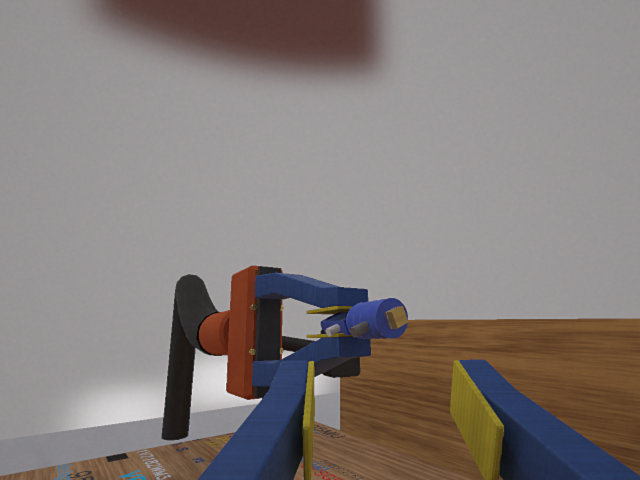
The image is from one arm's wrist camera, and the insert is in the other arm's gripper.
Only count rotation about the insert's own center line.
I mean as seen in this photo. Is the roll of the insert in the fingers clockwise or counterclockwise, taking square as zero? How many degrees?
counterclockwise, 21°
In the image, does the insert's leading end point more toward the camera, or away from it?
toward
